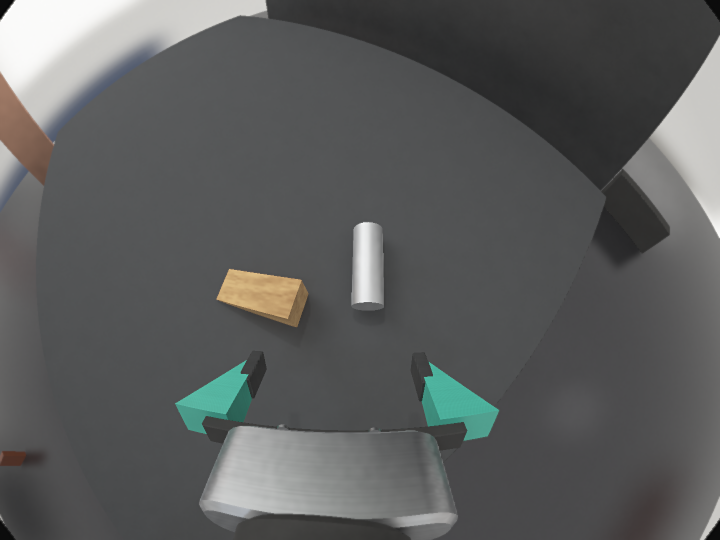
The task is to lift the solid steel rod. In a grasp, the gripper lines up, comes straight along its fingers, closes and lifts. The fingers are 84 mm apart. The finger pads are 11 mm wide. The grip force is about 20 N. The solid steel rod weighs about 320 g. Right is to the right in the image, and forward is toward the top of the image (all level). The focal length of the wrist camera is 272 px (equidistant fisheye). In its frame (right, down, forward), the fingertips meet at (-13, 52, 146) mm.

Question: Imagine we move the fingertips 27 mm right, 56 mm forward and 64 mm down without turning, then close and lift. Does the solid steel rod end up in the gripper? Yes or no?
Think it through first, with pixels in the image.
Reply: Open fingertips: (325, 300) and (423, 299)
Their height above the table: 9 mm
Way in: clear.
The fingers overlap it by 16 mm from their tips.
Width at the pads: 26 mm
Once gripped, the pads press on it head-on.
Weight: about 320 g
Center of mass: (368, 266)
The pads can hold that.
Answer: Yes
